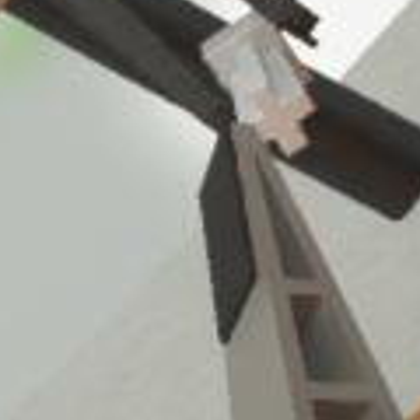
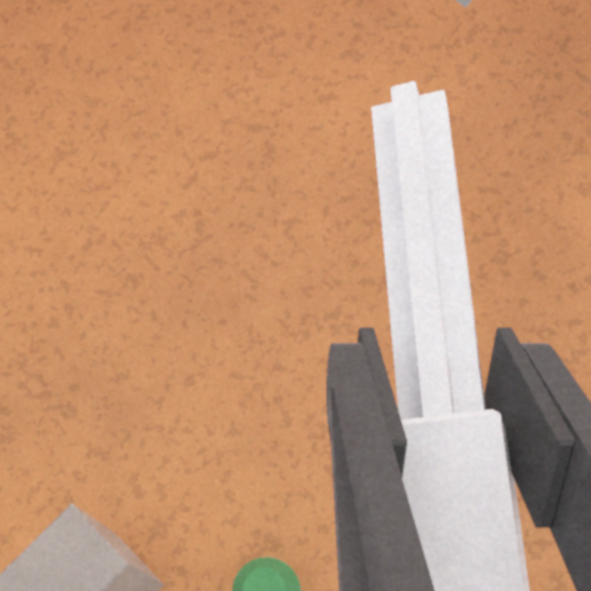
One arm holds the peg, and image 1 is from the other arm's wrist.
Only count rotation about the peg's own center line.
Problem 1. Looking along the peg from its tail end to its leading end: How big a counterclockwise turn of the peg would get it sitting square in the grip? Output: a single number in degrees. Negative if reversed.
-21
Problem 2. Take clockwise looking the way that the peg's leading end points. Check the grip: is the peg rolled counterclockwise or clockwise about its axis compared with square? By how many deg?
counterclockwise, 21°
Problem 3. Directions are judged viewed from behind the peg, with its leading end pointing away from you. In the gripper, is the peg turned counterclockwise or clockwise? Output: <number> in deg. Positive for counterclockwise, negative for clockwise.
21
